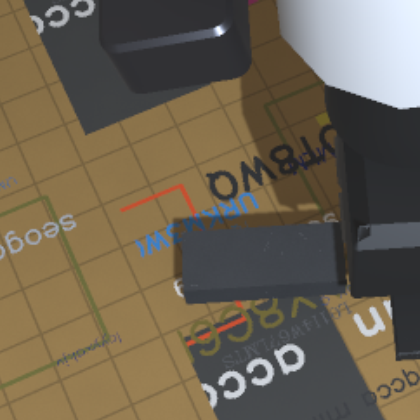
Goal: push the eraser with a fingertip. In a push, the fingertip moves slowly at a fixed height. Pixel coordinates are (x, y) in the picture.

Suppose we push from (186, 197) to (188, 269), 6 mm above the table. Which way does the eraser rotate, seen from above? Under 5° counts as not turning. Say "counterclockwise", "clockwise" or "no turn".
counterclockwise
